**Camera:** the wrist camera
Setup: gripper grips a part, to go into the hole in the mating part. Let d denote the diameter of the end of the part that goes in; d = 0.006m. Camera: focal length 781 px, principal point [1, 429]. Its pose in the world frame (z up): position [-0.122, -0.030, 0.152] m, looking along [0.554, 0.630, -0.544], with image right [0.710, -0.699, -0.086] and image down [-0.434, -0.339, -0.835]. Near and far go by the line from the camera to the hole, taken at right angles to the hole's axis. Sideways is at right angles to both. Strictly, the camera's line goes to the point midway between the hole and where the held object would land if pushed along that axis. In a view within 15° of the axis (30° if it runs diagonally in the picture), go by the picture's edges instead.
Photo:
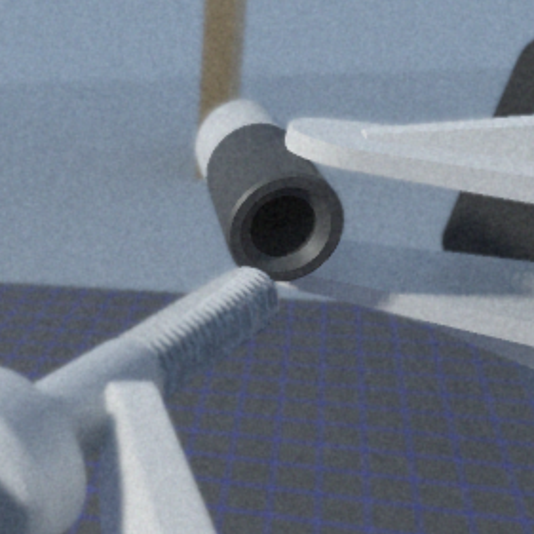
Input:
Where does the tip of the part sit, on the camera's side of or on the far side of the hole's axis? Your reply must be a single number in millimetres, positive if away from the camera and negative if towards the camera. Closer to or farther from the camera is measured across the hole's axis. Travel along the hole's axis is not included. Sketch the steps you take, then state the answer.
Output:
Tip at [248, 299], hole at [285, 230]
Gap along the axis ≈ 20.6 mm
Pushed straight in, it lands at [221, 221]
Its miss has a component of 36.1 px towards the camera
Scale that way ≈ 8.65 px/mm
Offset = 36.1 / 8.65 = 4.2 mm
Final answer: -4.2
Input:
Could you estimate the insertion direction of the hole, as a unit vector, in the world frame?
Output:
[0.78, 0.62, 0.00]
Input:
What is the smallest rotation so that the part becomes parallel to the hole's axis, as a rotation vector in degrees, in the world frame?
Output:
[3, -3, 34]
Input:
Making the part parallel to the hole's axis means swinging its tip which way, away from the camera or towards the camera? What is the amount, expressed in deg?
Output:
towards, 20 deg
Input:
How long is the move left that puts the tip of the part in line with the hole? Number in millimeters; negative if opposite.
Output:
-5.4
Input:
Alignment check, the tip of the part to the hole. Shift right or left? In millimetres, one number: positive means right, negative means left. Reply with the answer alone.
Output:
+5.4
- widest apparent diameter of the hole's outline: 70 px
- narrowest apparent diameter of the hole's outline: 59 px
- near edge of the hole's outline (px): [273, 203]
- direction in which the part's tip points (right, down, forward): [0.66, -0.40, 0.64]
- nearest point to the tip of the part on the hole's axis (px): [328, 311]
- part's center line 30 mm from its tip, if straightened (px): [327, 523]
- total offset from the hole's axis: 6.9 mm
